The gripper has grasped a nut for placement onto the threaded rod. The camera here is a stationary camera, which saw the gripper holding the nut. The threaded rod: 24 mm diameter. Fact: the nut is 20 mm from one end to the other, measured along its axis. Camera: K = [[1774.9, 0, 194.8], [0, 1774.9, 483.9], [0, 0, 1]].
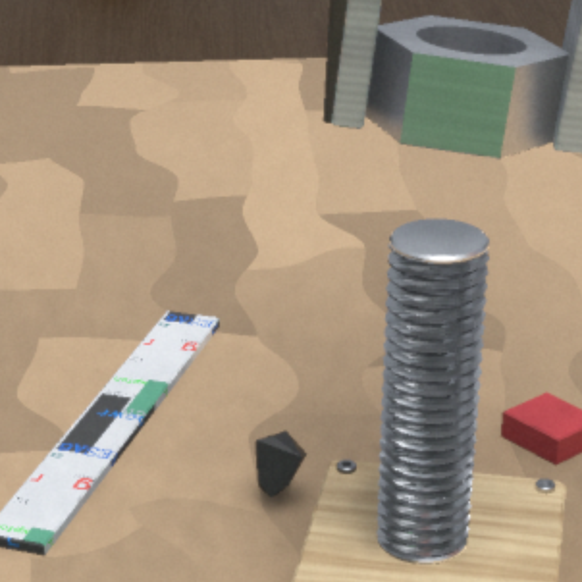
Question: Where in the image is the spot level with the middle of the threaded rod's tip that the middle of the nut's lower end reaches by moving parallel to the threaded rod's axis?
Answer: [451, 222]
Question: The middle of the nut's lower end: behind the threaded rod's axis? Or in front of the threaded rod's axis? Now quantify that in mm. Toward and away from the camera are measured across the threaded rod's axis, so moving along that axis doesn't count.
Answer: Behind, 9 mm
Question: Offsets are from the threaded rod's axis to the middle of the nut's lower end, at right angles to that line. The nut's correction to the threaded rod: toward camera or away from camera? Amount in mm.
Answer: Toward camera, 9 mm.
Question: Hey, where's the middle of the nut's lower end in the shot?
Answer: [457, 128]
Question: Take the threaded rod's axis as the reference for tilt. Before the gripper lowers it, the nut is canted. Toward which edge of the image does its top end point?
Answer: Right
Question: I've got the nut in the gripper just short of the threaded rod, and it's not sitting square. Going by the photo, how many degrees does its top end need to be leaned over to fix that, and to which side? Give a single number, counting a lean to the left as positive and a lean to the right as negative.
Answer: 6°
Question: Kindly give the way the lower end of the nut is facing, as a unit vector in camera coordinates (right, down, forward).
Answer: [-0.09, 0.88, 0.46]
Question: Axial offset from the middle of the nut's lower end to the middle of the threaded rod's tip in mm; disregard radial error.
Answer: 23 mm
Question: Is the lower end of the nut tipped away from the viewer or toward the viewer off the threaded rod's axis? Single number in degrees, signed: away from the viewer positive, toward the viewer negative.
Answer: -5
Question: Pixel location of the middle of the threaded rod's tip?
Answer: [439, 237]
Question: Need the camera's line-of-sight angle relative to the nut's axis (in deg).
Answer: 75°
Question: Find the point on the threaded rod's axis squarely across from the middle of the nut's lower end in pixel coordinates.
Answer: [444, 142]
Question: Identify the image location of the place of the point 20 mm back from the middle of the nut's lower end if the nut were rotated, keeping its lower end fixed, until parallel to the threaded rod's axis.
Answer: [462, 43]
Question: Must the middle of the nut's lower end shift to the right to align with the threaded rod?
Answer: No
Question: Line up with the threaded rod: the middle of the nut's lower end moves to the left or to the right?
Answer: Left
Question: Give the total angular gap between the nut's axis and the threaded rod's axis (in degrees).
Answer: 7°
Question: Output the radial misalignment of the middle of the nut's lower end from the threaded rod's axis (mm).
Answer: 9 mm
